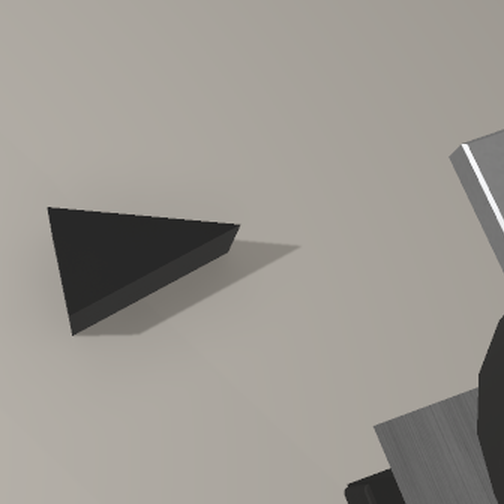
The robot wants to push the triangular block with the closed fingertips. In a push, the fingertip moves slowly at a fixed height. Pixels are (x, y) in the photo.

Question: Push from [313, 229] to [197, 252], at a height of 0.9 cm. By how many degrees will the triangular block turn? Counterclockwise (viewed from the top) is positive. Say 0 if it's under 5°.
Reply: 0
